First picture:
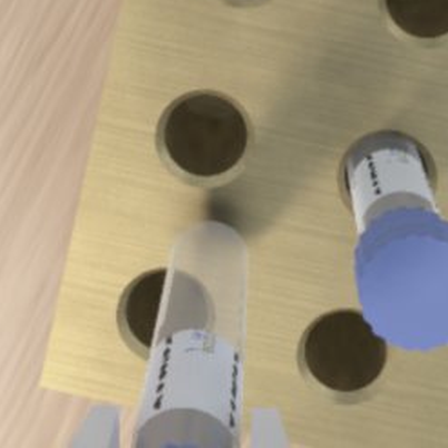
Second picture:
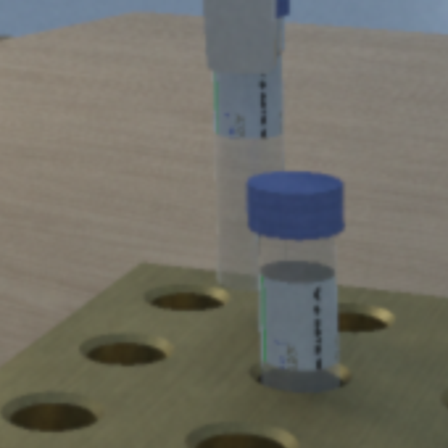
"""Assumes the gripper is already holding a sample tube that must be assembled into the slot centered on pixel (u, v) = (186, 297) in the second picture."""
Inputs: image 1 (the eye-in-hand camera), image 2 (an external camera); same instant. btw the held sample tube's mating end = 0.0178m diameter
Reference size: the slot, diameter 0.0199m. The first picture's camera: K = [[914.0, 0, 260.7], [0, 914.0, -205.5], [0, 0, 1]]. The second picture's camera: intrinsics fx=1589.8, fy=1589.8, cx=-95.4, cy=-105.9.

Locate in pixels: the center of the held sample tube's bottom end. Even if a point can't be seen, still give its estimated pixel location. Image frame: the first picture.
(210,257)

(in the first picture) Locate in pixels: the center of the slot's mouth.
(165,316)

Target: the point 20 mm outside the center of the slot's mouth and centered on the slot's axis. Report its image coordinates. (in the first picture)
(154,372)

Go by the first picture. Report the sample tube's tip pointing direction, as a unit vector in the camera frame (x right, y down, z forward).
[0.01, -0.03, 1.00]

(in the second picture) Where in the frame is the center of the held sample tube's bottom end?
(252,284)

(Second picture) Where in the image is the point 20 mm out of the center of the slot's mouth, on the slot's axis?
(184,225)

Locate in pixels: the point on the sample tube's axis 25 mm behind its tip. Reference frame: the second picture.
(250,191)

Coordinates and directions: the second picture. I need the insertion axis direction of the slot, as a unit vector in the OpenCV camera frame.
[0.04, 1.00, 0.06]

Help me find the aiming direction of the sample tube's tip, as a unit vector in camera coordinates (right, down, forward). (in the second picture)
[0.04, 1.00, 0.06]

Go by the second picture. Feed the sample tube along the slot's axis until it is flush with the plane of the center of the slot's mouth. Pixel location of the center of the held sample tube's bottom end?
(253,314)

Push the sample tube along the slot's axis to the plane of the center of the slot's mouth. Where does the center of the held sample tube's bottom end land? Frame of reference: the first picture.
(212,239)

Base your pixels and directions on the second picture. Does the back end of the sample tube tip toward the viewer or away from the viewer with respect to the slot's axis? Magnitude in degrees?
0 deg

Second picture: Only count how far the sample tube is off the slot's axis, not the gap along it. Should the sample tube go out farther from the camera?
Yes

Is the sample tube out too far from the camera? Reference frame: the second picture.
No

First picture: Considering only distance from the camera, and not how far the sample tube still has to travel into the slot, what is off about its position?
It is too close to the camera
